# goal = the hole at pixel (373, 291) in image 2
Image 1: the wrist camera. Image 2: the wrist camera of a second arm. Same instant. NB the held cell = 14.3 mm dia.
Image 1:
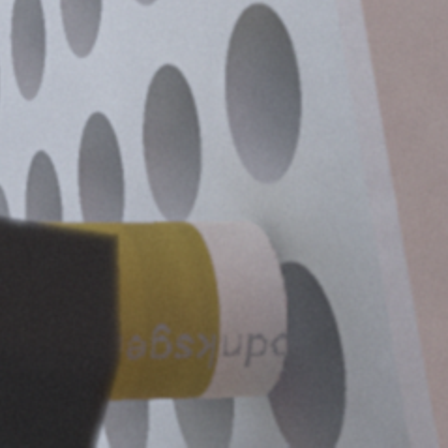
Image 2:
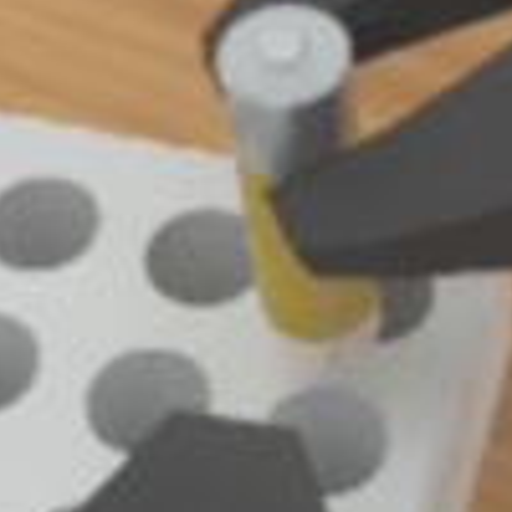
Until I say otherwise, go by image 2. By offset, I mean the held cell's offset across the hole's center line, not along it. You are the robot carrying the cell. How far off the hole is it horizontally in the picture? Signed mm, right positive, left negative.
-7 mm

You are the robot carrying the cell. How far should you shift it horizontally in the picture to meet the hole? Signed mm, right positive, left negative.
+7 mm

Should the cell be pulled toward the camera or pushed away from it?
pushed

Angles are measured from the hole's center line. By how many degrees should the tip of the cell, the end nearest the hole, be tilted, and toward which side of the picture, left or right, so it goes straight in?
2° to the left

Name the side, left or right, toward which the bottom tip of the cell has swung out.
right

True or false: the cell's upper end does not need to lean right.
false
